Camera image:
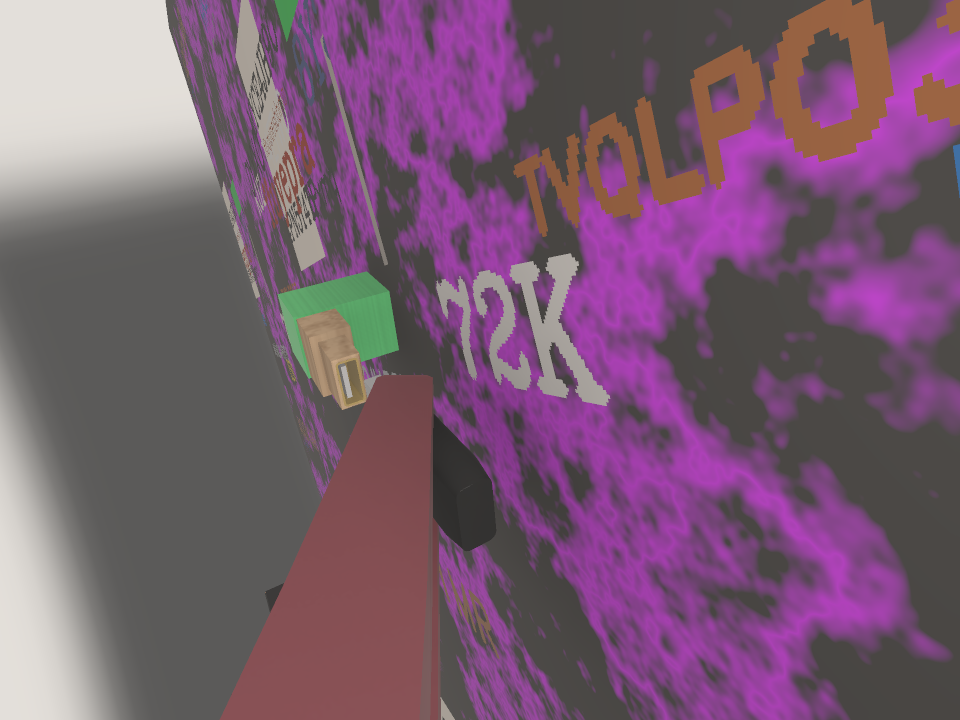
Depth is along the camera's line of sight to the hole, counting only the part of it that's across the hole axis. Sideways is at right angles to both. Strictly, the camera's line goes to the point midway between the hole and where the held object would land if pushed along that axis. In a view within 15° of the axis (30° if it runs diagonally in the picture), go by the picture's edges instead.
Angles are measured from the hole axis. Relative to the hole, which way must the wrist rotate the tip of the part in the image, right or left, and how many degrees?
Right, 2 degrees
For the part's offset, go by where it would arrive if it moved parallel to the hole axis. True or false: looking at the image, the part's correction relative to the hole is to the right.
False
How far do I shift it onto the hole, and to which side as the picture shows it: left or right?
3 mm to the left
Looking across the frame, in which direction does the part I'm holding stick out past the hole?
To the right.
